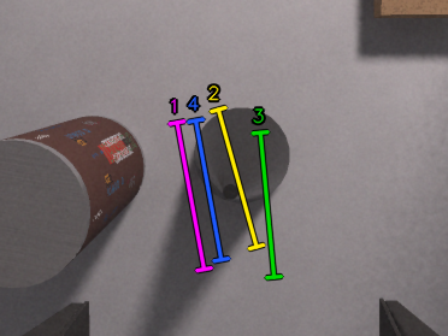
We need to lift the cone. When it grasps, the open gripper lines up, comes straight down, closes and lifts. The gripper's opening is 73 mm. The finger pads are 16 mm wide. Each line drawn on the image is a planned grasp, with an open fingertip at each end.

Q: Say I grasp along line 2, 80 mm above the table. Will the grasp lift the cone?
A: Yes.
